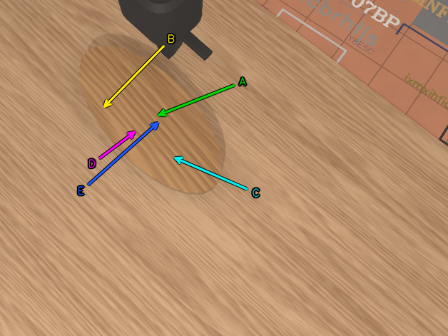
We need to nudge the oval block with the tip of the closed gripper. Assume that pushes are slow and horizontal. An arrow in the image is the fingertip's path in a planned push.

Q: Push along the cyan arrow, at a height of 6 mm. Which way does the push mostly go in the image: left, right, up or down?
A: left

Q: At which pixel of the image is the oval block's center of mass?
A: (149, 117)

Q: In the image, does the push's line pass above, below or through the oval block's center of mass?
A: Below it

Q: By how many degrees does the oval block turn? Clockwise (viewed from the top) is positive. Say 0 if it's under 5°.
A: 11
